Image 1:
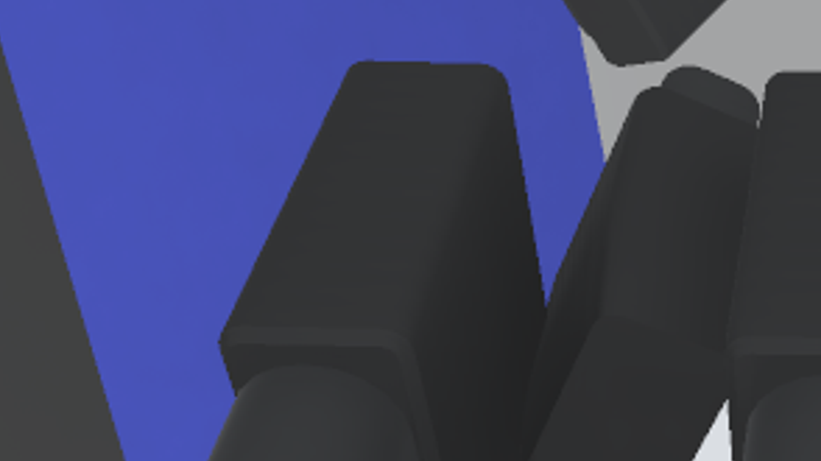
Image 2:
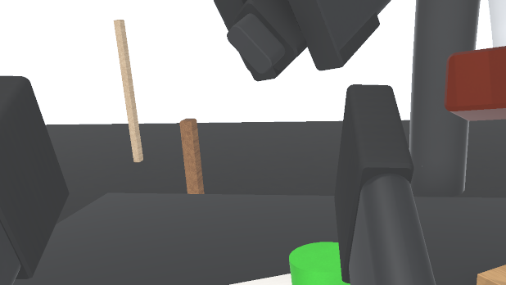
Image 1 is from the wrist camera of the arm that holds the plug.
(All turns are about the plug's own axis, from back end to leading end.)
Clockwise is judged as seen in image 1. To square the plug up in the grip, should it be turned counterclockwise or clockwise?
counterclockwise

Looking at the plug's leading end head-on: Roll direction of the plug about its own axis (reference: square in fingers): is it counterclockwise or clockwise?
counterclockwise
